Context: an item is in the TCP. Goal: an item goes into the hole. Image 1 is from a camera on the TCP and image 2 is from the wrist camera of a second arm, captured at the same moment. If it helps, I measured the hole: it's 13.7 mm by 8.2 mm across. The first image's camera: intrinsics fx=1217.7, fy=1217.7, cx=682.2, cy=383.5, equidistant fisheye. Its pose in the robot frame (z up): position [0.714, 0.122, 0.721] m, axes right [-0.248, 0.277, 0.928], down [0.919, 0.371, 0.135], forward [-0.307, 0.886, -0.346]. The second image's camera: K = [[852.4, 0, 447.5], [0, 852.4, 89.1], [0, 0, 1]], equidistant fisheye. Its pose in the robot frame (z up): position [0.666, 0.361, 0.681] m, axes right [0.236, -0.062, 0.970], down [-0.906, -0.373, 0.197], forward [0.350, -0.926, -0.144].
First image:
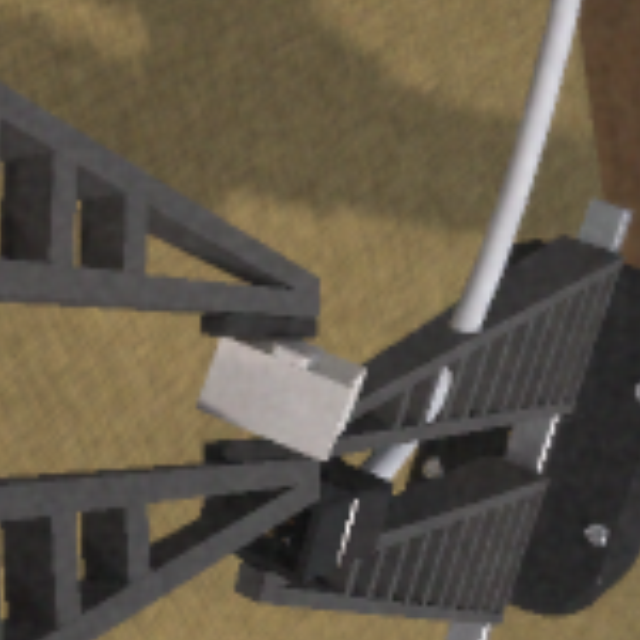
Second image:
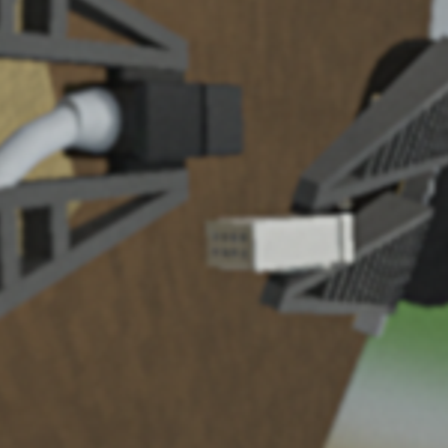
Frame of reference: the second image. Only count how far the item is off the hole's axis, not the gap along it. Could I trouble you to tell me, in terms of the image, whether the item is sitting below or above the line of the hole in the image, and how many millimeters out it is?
Below, 20.3 mm
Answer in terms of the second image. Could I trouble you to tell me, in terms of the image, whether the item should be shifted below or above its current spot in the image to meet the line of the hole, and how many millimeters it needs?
Above, 20.3 mm
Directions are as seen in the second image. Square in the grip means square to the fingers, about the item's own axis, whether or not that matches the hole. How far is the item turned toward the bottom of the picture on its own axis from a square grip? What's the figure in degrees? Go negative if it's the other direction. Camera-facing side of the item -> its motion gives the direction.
-22
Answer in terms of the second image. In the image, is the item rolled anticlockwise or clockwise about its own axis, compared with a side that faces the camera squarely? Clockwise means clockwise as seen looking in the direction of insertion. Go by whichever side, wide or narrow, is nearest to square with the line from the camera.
anticlockwise
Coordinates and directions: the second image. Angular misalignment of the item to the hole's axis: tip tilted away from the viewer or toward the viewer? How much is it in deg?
17° away
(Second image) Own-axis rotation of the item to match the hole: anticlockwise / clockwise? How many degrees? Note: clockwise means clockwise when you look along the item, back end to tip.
3° anticlockwise
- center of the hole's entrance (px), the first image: (257,521)
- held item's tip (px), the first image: (305,377)
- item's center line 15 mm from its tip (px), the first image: (283,392)
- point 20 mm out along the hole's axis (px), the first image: (171,548)
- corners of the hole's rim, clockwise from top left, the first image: (220,470), (312,511), (295,572), (205,530)
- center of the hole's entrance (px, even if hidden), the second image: (200,120)
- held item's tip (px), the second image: (229,244)
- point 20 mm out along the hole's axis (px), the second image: (266,119)
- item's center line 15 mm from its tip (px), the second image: (297,239)
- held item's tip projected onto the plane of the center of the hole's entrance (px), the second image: (216,247)
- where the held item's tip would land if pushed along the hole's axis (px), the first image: (319,376)
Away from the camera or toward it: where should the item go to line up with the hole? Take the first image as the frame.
Away from it
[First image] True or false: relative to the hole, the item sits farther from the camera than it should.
False
